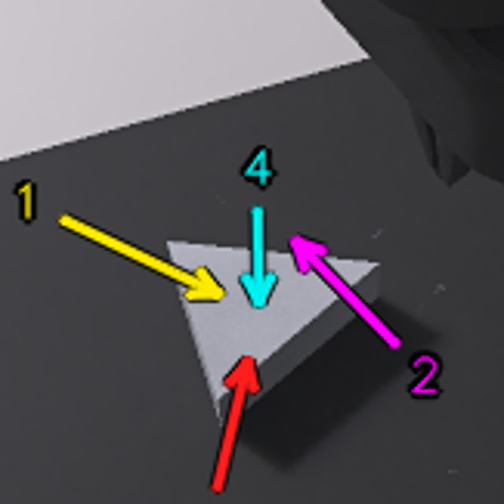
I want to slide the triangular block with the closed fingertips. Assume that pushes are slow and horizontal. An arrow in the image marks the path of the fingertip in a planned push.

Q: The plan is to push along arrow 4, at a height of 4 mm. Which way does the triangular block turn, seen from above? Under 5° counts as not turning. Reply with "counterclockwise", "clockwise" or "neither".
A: neither
